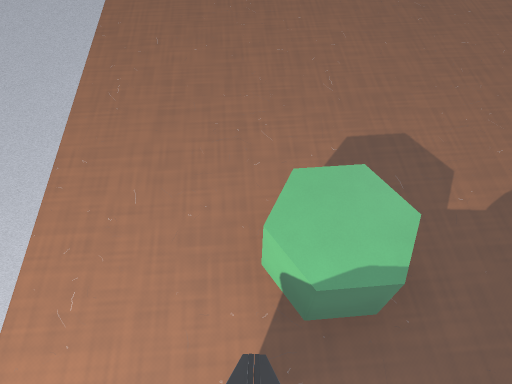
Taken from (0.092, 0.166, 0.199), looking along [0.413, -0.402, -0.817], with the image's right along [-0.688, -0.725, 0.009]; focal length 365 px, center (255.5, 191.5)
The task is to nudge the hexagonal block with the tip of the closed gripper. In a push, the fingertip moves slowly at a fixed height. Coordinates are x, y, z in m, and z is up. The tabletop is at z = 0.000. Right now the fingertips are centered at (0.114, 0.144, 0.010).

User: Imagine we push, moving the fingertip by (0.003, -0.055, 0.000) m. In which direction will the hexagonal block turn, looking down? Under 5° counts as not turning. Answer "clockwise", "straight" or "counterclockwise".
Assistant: counterclockwise
